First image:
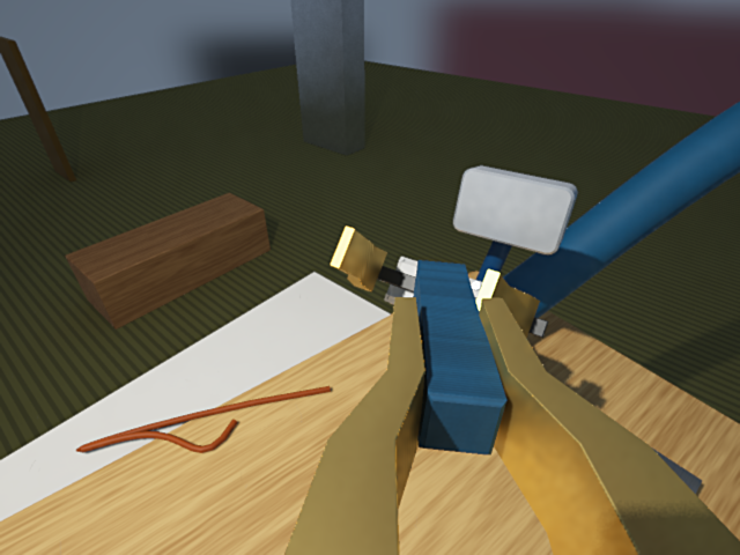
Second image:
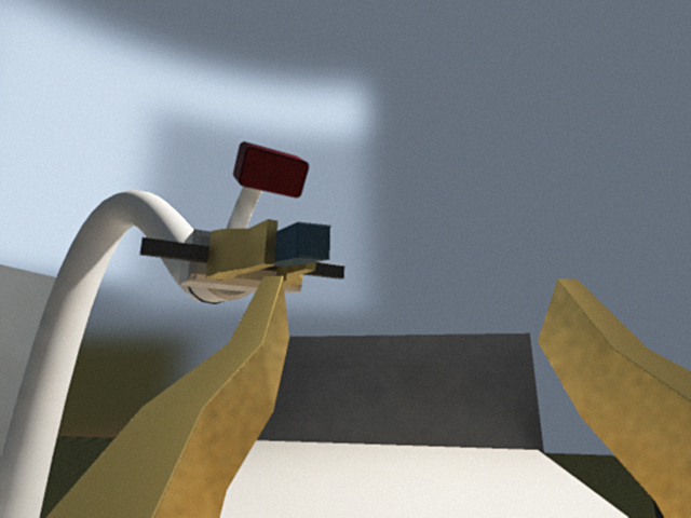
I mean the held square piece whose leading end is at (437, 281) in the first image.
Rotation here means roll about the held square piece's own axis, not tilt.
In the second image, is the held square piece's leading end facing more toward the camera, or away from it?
Toward
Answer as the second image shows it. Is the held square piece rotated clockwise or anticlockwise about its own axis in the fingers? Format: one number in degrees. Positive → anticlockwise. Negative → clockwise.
4.1
